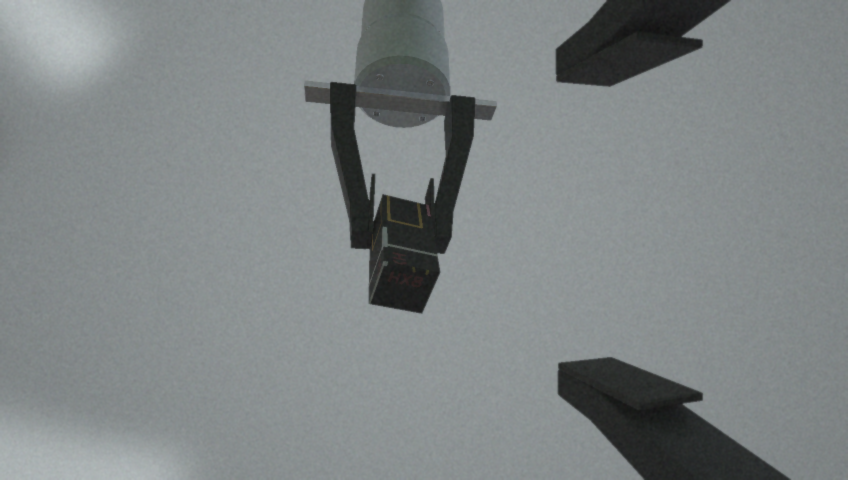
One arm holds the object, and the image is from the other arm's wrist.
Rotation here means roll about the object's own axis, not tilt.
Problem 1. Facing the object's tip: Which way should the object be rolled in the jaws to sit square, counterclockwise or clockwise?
Counterclockwise

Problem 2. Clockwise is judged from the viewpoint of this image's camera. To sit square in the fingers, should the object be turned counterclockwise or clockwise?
Counterclockwise

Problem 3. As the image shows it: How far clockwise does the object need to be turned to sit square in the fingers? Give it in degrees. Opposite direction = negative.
-11

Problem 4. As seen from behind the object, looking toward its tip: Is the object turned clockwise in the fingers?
No
